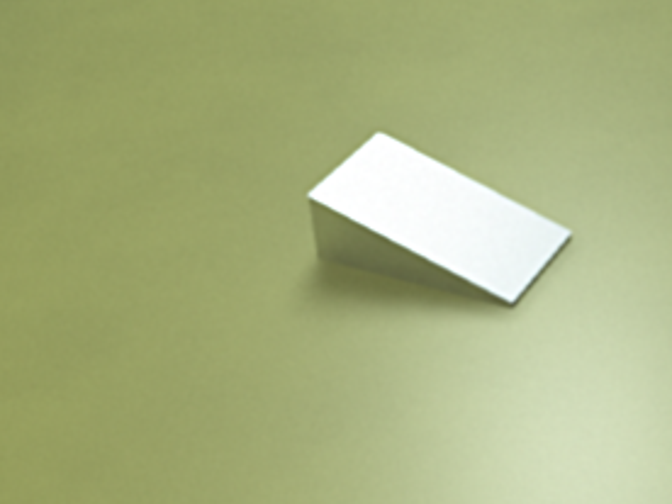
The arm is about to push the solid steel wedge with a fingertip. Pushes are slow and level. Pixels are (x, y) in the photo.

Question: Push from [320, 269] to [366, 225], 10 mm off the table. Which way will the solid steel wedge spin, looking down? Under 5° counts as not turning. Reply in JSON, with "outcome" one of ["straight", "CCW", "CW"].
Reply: {"outcome": "CW"}
